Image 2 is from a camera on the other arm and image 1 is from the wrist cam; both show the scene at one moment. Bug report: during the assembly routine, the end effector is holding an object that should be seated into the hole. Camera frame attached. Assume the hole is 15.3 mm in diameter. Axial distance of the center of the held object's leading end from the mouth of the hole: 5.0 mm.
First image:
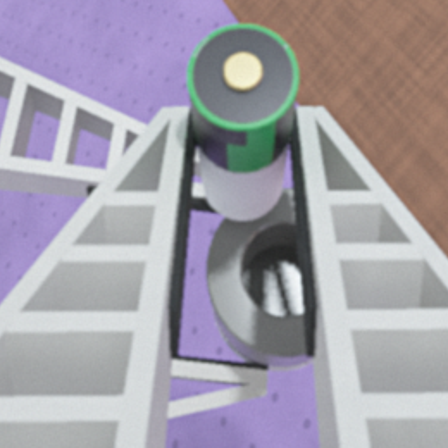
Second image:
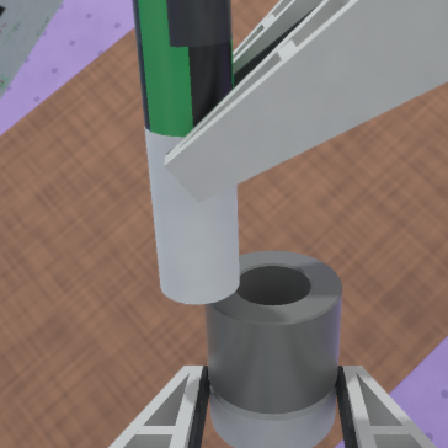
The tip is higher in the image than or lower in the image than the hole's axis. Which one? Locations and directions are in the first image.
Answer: Higher
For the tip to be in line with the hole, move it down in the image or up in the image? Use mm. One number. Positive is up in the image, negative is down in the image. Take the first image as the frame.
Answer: -13.9
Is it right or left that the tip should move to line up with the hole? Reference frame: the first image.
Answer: Right
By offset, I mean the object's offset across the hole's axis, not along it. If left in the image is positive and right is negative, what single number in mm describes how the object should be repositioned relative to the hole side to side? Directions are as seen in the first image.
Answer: -7.5 mm
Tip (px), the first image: (242, 179)
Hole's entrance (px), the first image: (285, 268)
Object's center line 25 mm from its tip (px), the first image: (242, 135)
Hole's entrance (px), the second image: (272, 283)
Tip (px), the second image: (200, 284)
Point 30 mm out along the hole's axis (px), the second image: (272, 137)
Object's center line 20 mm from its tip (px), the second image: (193, 182)
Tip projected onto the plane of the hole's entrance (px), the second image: (201, 307)
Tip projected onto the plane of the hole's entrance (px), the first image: (242, 186)
